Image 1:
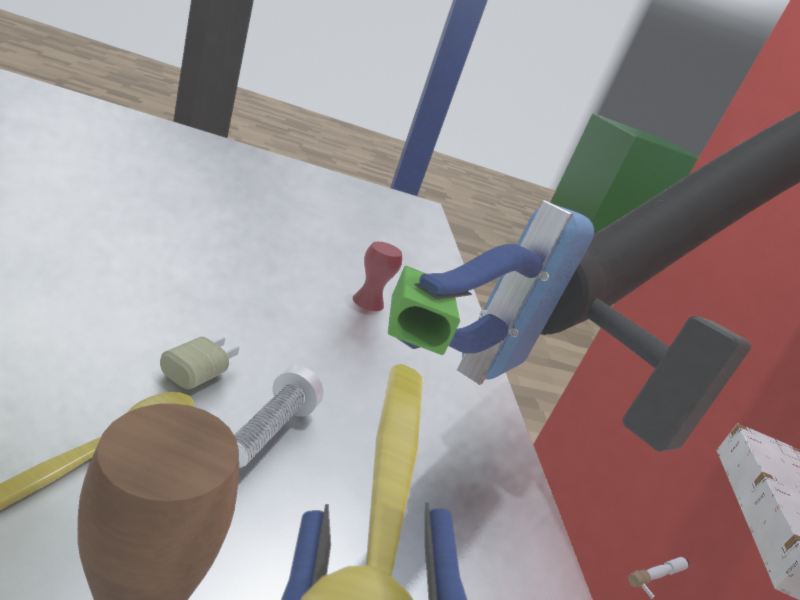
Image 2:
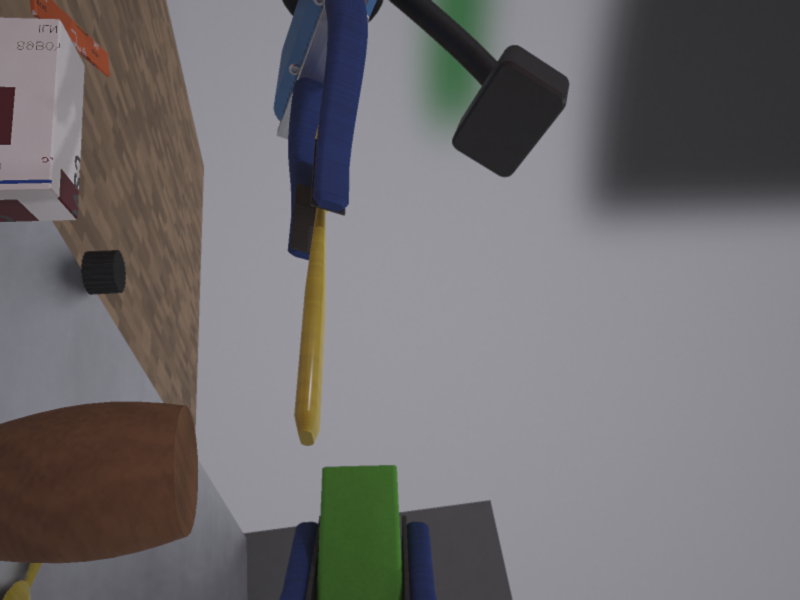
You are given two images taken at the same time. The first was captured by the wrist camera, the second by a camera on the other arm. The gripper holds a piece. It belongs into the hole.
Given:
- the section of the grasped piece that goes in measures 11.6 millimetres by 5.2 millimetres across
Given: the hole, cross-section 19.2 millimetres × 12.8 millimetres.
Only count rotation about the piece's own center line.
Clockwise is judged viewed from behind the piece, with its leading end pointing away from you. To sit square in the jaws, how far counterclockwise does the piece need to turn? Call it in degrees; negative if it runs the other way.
26
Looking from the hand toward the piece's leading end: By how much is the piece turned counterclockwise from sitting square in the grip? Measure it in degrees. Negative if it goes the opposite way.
-26
